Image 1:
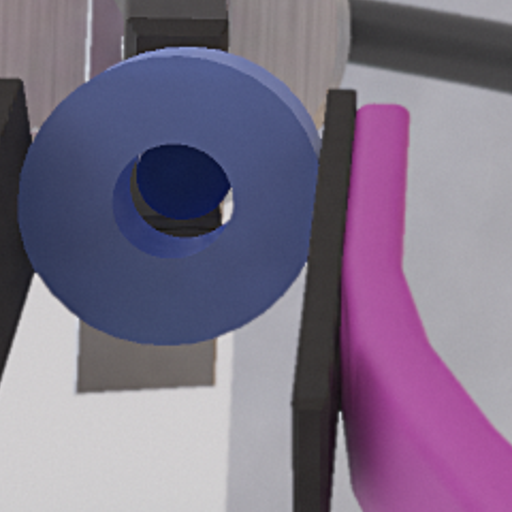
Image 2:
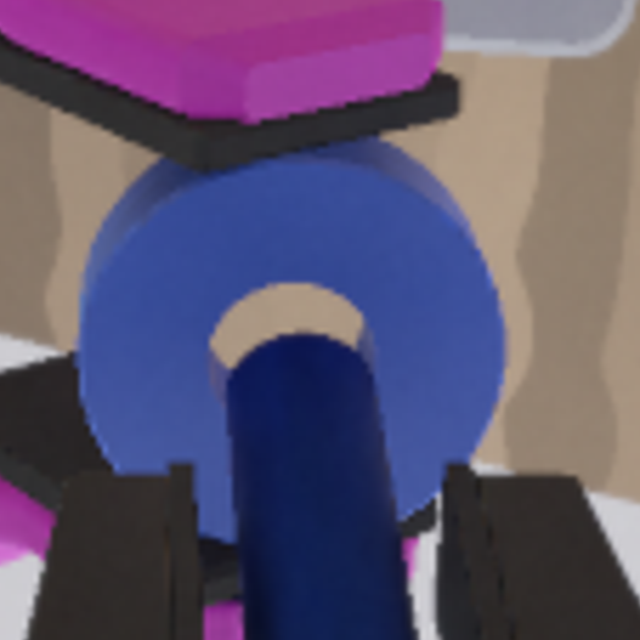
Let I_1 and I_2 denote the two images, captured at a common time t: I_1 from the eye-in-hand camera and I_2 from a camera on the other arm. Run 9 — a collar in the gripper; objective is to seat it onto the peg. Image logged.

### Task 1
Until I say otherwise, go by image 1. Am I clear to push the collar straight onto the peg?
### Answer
No. Tilt the collar's tail end 10° to the right, pivoting on its leading end. Then push it straight on.
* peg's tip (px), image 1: (185, 173)
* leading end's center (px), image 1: (187, 183)
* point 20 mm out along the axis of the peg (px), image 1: (193, 227)
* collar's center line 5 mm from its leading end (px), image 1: (177, 196)
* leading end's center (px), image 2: (292, 362)
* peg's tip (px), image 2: (300, 395)
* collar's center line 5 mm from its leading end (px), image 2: (285, 326)
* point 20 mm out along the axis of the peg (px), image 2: (277, 204)
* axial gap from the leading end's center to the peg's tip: 3.1 mm
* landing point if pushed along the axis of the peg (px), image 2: (296, 395)
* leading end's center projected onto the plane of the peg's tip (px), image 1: (186, 176)
